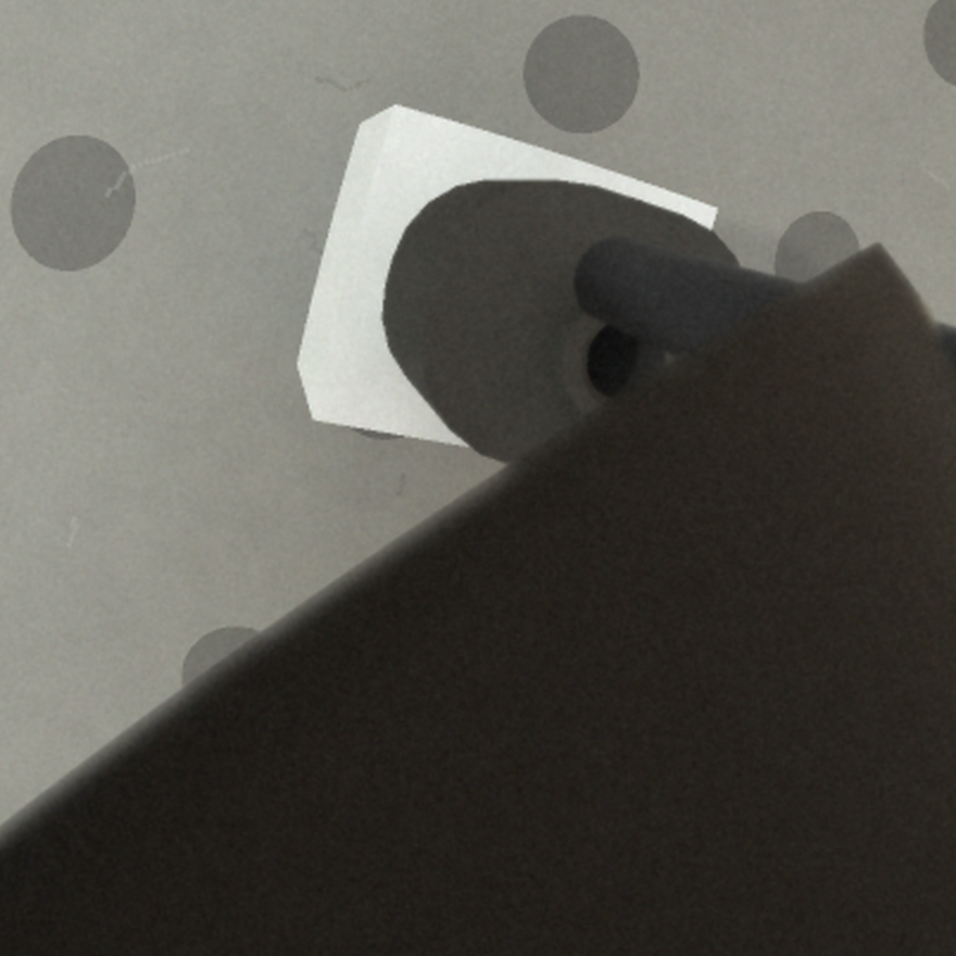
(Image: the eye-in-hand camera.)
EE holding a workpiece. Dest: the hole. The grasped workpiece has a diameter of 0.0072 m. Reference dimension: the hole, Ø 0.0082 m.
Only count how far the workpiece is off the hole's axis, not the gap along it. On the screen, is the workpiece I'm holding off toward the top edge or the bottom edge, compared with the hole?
top

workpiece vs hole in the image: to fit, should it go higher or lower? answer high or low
low

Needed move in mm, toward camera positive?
-8 mm

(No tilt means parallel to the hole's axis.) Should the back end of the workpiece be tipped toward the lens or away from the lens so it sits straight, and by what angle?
Toward the lens, 2°

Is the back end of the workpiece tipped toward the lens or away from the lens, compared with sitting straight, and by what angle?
Away from the lens, 2°

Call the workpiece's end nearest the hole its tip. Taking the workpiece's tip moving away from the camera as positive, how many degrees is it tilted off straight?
-2°
